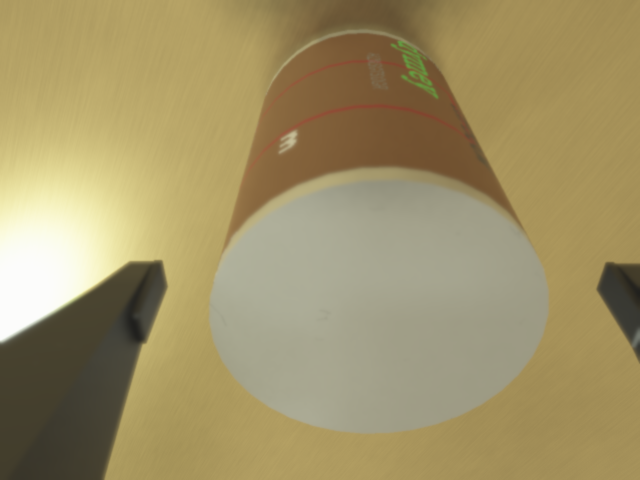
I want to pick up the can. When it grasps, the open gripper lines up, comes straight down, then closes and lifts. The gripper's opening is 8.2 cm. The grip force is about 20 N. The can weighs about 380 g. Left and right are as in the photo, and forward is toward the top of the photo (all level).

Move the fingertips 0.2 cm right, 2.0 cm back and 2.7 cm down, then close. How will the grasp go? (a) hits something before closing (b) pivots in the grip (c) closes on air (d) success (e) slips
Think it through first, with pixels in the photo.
Open fingertips: (211, 268) and (541, 270)
Their height above the table: 9.0 cm
Way in: clear.
The fingers overlap it by 2.0 cm from their tips.
Width at the pads: 7.3 cm
Once gripped, the pads press on it head-on.
Weight: about 380 g
Center of mass: (364, 201), 0.2 cm horizontally from the middle of where it's gripped
The pads can hold that.
Answer: d

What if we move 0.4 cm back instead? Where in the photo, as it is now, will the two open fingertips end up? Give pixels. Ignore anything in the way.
(169, 290) and (593, 292)
